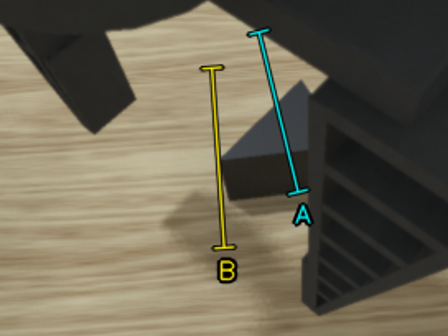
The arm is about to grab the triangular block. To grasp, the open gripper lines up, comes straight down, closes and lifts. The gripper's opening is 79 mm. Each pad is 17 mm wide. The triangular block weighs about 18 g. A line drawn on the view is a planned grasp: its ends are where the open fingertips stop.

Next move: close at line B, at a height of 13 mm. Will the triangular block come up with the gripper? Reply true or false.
true
